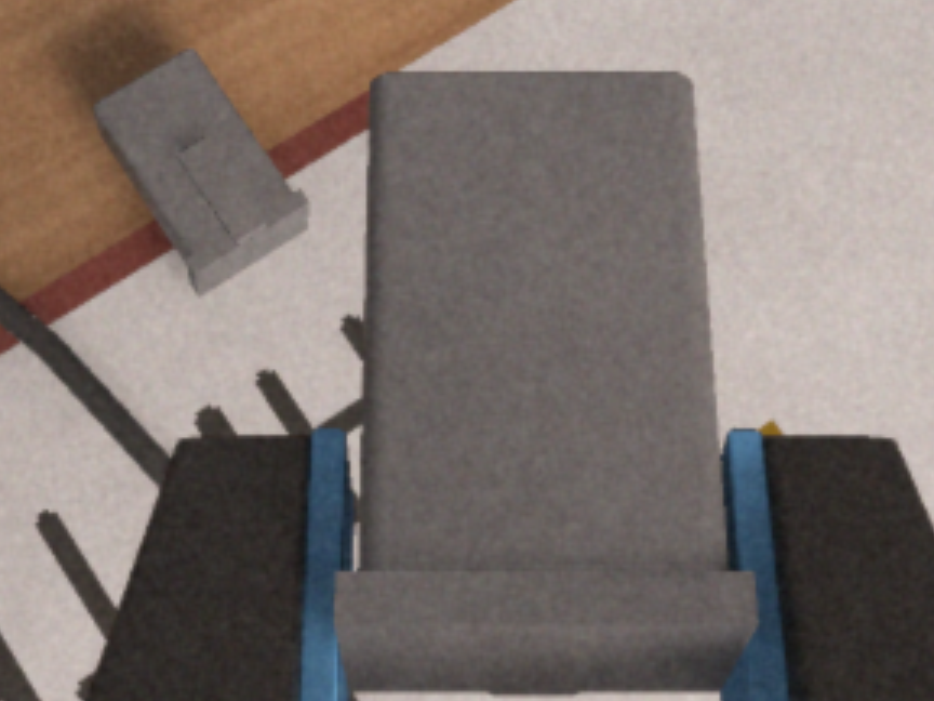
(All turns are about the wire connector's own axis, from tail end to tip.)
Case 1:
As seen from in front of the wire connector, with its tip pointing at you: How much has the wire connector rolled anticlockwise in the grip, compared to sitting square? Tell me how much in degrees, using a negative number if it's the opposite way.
0
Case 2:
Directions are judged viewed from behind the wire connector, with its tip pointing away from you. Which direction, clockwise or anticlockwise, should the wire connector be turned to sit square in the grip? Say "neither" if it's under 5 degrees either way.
neither
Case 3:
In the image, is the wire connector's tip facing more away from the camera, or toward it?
away
